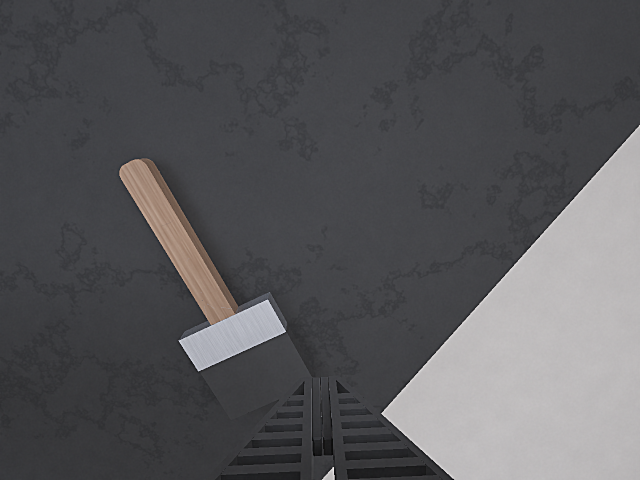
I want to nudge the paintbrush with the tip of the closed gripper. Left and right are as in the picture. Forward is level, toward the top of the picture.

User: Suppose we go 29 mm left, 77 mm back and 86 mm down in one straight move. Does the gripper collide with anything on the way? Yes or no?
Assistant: No
